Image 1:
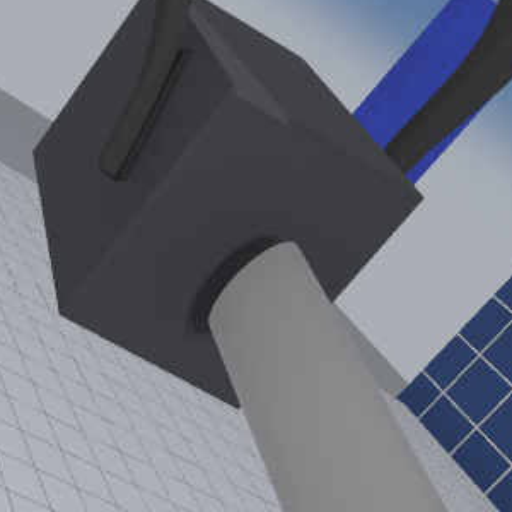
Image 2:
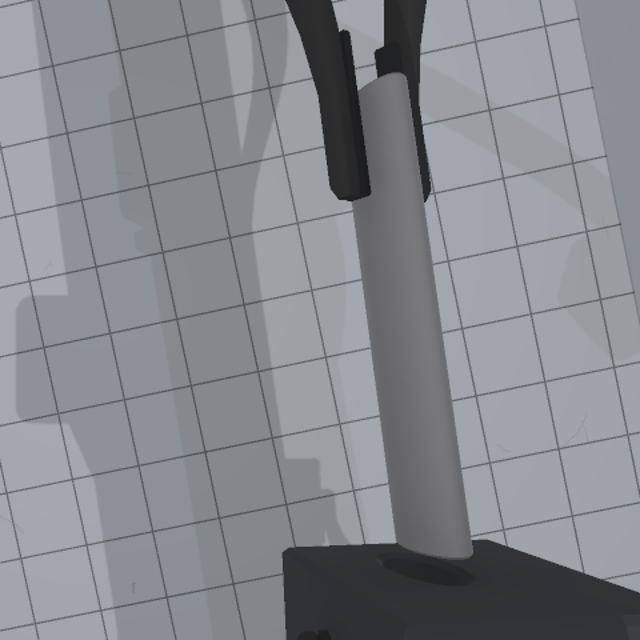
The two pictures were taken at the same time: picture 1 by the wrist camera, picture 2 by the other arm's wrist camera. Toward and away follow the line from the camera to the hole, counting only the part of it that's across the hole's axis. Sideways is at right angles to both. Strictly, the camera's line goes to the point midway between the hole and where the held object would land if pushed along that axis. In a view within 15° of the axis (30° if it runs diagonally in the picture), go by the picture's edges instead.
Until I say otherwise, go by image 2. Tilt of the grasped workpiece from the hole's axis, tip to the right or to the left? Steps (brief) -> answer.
Tip at (432, 547)
50 mm back along its center line: (391, 247)
If it were straight, that would be at (414, 244)
The difference has a component of 22.7 px to the left
At about 6.39 px/mm, that's 22.7 / 6.39 = 3.6 mm
Its rear end leans asin(3.6 / 50) = 4° that way, so its tip points to the right
Final answer: right
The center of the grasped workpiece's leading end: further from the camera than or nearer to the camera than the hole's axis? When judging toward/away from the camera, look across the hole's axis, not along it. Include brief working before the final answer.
Image 2: tip at (432, 547), hole at (422, 567)
Image 1: tip at (252, 286), hole at (234, 289)
Let g be the gap along the axis, d the offset away from image 2's camera, and s the offset to the right in image 2
s ≈ 1.7 mm
In image 2 it looks 3.2 mm out along the axis: 0.98 g + 0.21 d = 3.2
In image 1 it looks 3.0 mm across the axis (right is positive): -0.99 d - 0.14 s = 3.0
Solving: g = 4.0 mm, d = -3.3 mm
Final answer: nearer
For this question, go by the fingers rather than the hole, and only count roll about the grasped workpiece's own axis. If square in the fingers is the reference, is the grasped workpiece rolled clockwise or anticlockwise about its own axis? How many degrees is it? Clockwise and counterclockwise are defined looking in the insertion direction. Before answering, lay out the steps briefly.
Across its tip, its midline runs from (407, 550) to (458, 545)
Square in the fingers, that would run from (416, 552) to (448, 543)
So it's rolled about 31° clockwise
Final answer: clockwise, 31 degrees
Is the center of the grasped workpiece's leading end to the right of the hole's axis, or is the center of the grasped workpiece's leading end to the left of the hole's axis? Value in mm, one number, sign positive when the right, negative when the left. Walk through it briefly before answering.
Tip at (432, 547), hole at (422, 567)
Gap along the axis ≈ 3.9 mm
Pushed straight in, it lands at (434, 572)
Its miss has a component of 11.0 px to the right
Scale that way ≈ 6.58 px/mm
Offset = 11.0 / 6.58 = 1.7 mm
Final answer: 1.7
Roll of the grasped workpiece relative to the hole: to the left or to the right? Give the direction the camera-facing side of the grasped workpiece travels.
left
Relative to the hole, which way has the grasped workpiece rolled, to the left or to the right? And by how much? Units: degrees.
left, 2 degrees
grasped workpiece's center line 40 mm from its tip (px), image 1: (332, 454)
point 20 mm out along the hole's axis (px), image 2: (415, 447)
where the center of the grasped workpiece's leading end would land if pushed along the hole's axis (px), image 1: (246, 274)
